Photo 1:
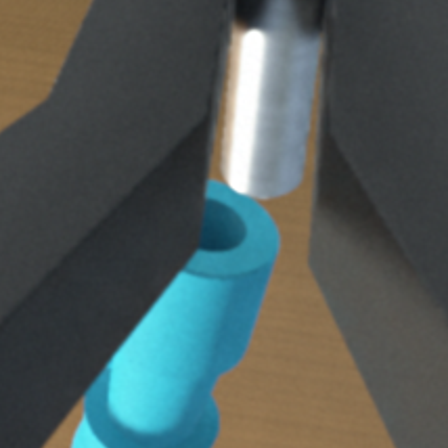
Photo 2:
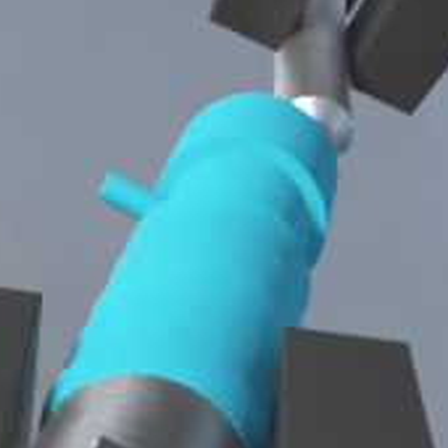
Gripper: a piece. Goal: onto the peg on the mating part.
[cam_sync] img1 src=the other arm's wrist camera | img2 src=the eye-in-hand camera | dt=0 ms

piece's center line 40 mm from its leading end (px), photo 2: [174, 389]

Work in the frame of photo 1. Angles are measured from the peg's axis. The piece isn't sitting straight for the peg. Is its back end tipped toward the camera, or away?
Toward

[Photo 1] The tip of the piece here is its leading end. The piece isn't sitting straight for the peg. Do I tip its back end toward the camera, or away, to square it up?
Away
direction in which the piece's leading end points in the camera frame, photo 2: [0.19, -0.44, 0.88]
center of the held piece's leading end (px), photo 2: [255, 172]

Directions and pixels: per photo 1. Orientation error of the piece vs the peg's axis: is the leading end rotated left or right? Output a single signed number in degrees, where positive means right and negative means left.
8.8

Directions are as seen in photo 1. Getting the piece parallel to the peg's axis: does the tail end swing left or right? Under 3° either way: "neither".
right
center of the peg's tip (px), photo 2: [313, 141]
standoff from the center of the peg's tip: 6.7 mm
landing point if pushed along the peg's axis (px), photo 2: [257, 136]
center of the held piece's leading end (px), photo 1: [205, 223]
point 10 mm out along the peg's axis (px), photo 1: [251, 271]
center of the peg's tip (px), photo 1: [260, 183]
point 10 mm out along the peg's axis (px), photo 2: [313, 195]

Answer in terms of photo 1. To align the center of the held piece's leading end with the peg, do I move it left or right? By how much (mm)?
right, 4.4 mm

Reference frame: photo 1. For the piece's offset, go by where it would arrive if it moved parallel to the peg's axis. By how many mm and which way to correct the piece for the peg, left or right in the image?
4.4 mm right

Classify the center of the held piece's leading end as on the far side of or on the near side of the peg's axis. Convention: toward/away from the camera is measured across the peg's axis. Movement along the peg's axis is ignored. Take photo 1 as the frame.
far side
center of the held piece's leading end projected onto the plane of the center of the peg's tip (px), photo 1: [210, 163]

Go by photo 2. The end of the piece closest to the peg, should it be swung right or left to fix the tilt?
It should be swung left.

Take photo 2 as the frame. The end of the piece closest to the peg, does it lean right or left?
It leans right.
